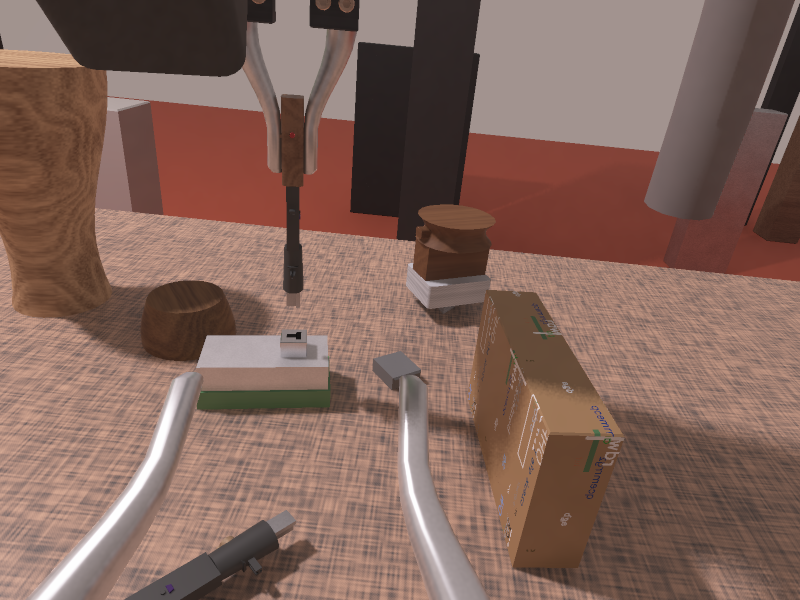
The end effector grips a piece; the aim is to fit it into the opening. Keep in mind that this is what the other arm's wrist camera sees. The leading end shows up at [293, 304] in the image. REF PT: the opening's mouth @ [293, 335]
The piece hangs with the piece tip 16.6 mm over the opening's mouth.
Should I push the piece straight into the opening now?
Yes. It's lined up and straight, so guide it straight in.
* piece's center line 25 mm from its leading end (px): [293, 254]
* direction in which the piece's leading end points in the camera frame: [-0.09, 0.88, 0.46]
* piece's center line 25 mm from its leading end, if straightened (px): [293, 254]
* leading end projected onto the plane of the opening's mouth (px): [293, 335]
